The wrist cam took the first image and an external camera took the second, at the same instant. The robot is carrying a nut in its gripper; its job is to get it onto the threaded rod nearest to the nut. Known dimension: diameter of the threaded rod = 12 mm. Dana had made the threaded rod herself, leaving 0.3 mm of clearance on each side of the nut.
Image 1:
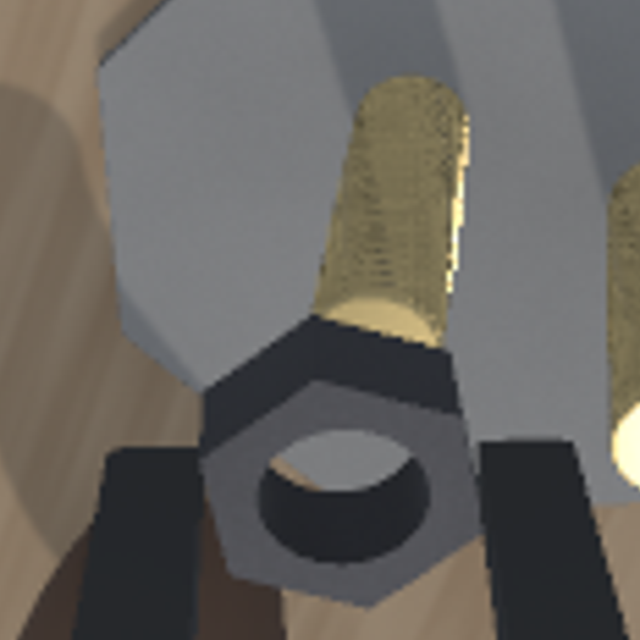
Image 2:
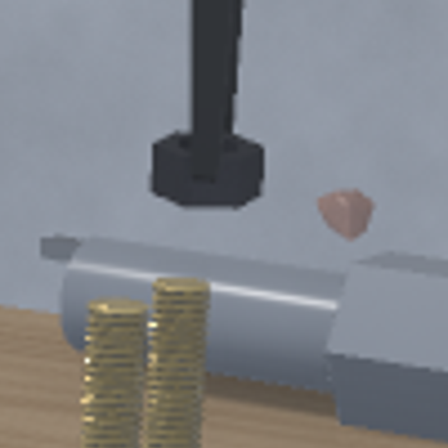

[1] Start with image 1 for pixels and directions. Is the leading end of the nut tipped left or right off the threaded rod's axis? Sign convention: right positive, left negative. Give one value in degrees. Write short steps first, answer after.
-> Leading end at x=338, y=427
10 mm back along its center line: x=343, y=497
If it were straight, that would be at x=324, y=498
The difference has a component of 18.4 px right
At about 13.67 px/mm, that's 18.4 / 13.67 = 1.3 mm
Its rear end leans asin(1.3 / 10) = 7° that way, so its leading end points left
=> -7

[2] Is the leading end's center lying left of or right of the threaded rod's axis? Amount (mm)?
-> left, 1.7 mm

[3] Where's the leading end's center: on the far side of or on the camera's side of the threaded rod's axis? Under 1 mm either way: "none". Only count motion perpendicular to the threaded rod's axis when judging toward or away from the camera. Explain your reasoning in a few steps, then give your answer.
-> Image 1: leading end at x=338, y=427, threaded rod at x=373, y=352
Image 2: leading end at x=206, y=194, threaded rod at x=181, y=282
Let g be the gap along the axis, d the offset away from image 1's camera, and s the offset to the right in image 1
s ≈ -1.7 mm
In image 1 it looks 6.4 mm out along the axis: 0.53 g + 0.85 d + 0.01 s = 6.4
In image 2 it looks 17.5 mm out along the axis: 0.98 g + 0.04 d - 0.18 s = 17.5
Solving: g = 17.7 mm, d = -3.5 mm
=> camera's side
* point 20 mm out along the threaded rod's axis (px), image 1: x=350, y=481
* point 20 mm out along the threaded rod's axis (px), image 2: x=187, y=182
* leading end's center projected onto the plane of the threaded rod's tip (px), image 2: x=200, y=282
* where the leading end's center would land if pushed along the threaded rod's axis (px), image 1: x=359, y=316

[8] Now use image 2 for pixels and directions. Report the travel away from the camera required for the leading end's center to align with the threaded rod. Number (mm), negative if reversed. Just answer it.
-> -0.8
